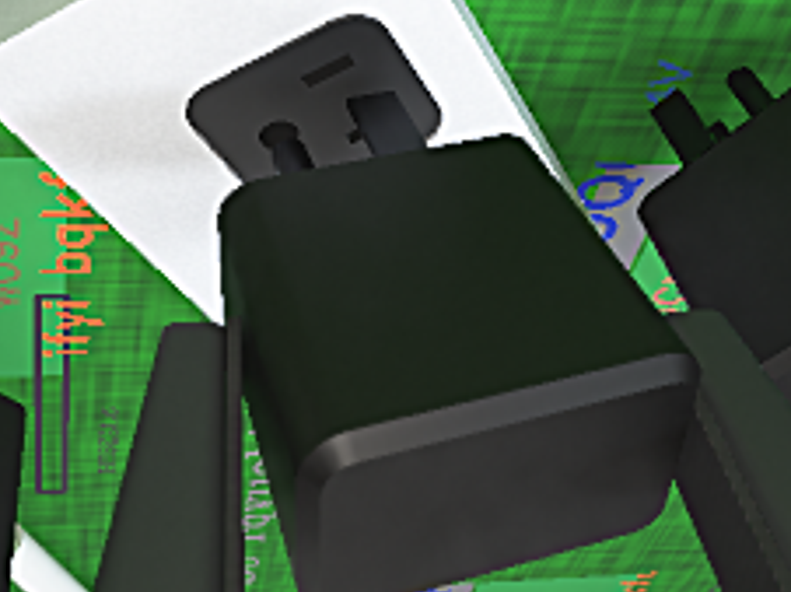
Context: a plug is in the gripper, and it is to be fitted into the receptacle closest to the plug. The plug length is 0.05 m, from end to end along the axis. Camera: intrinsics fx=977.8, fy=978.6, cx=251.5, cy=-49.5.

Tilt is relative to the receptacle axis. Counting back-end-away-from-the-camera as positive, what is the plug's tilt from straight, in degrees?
-4 degrees
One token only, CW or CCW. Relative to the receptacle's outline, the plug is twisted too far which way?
CW
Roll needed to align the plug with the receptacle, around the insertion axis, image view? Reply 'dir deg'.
ccw 30
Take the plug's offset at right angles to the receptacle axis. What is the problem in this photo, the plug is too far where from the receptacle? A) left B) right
B
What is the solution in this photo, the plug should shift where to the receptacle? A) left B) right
A
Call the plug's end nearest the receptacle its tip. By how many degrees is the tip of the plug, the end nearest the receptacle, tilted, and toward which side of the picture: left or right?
9° to the left
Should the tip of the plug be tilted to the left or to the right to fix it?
The tip should be tilted to the right.
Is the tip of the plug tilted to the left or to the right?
The tip is tilted to the left.
